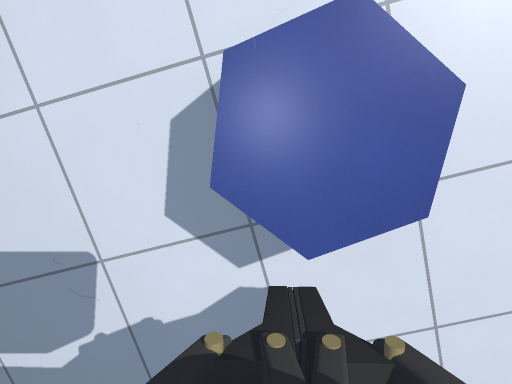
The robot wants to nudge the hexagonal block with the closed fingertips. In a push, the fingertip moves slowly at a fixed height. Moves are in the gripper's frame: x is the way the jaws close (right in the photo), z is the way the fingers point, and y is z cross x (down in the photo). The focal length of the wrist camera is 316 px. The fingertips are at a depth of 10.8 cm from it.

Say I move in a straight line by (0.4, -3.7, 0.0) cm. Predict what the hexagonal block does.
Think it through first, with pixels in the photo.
The push goes from (291, 307) to (309, 204).
In the photo, it goes mostly up.
The center of mass is at (321, 134).
The push's line passes through the center of mass.
Pushing up, through the center of mass, slides it with almost no turn.
Answer: It slides along with almost no turn.
